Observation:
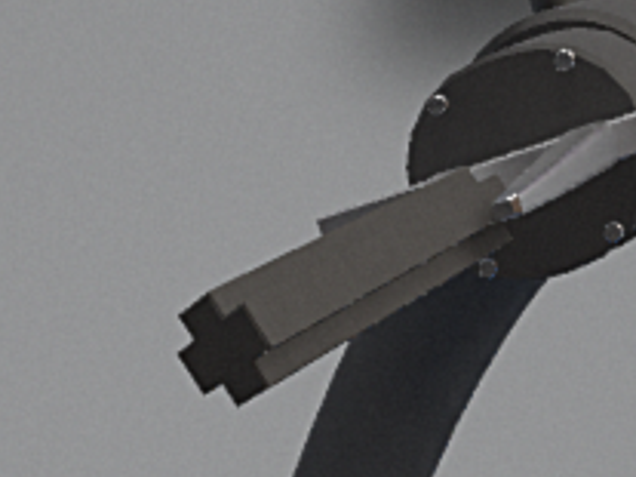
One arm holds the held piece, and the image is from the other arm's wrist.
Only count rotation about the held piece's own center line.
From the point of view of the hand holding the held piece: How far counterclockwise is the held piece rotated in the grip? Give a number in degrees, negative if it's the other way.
-17
